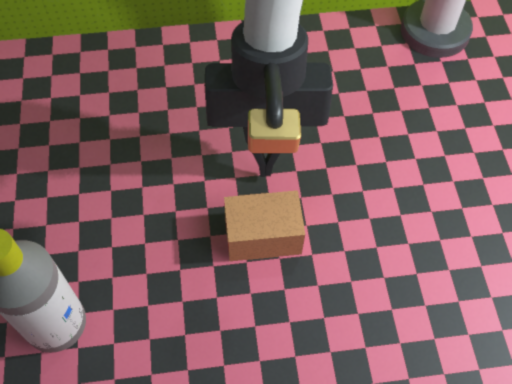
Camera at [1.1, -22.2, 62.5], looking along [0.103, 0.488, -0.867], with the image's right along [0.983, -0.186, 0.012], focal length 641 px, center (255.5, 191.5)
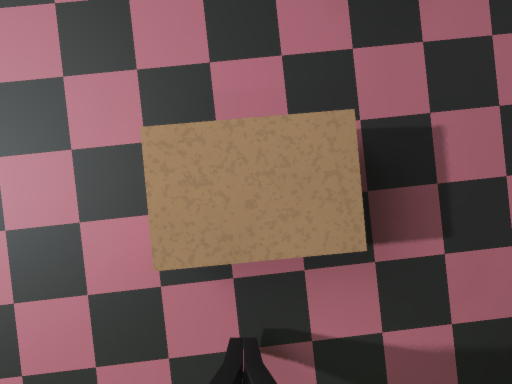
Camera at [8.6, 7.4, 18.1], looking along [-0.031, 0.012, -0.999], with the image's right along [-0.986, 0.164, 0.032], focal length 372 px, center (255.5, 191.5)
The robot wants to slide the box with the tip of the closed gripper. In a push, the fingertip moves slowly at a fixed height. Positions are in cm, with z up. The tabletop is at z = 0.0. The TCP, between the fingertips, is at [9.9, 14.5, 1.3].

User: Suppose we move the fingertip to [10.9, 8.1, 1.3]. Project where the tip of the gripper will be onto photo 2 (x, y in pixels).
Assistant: [196, 212]

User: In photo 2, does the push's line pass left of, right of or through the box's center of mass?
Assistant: Left of it

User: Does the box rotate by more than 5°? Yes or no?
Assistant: Yes
